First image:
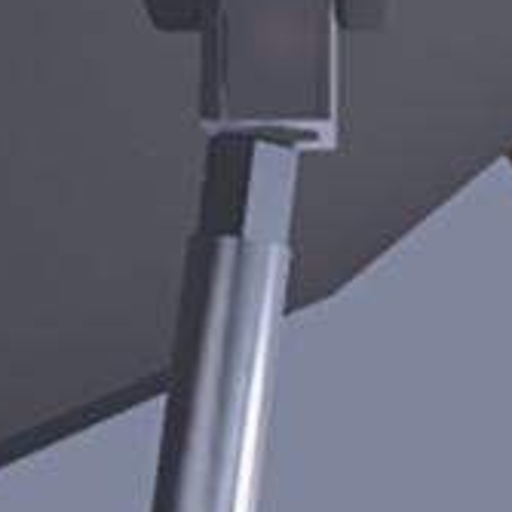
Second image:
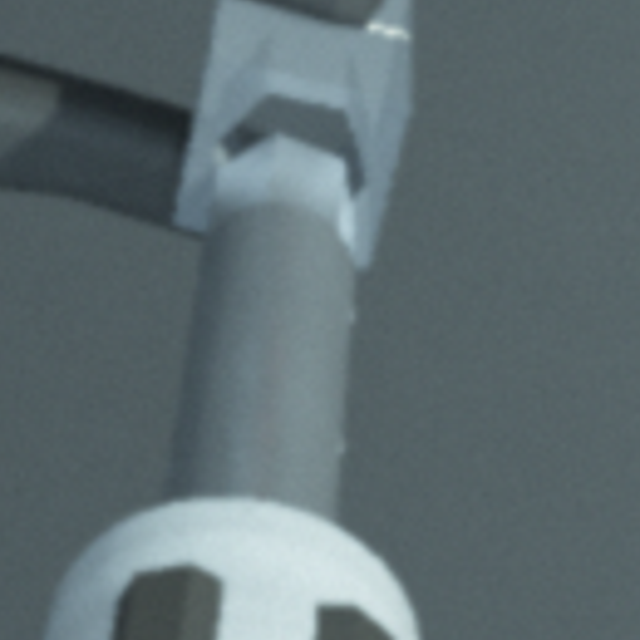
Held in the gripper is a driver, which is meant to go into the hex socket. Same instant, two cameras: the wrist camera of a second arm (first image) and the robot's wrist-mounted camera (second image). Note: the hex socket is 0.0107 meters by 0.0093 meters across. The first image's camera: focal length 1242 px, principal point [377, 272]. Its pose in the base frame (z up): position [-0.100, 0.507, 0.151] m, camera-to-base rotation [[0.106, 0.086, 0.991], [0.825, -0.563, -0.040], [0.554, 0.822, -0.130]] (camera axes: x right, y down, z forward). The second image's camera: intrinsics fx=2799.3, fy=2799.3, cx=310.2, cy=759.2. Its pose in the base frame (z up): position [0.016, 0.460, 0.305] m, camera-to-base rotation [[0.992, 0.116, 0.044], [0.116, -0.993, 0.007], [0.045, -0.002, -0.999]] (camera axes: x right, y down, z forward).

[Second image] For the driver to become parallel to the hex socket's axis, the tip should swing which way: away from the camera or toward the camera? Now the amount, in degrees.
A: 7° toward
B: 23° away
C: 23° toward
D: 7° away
D
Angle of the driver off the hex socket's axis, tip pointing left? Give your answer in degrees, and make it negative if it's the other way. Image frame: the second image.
-1
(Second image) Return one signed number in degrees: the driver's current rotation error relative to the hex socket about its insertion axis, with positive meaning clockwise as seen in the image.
10
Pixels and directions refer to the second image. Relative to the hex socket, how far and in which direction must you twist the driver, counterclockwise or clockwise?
Twist it 10° counterclockwise.
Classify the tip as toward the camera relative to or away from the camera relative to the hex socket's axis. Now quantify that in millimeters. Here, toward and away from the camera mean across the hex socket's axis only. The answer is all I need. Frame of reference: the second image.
Away, 2 mm
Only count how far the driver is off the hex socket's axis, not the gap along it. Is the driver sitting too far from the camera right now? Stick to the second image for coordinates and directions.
Yes
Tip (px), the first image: [252, 142]
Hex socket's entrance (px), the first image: [271, 135]
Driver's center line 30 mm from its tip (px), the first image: [212, 448]
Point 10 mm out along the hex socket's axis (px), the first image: [270, 237]
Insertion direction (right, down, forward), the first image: [0.00, -1.00, 0.09]
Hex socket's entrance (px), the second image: [290, 165]
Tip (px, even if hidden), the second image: [285, 194]
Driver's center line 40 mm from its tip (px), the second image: [245, 545]
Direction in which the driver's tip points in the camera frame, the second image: [0.05, -0.65, 0.76]
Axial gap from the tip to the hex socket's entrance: 1 mm
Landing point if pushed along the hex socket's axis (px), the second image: [286, 191]
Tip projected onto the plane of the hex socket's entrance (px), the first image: [252, 135]
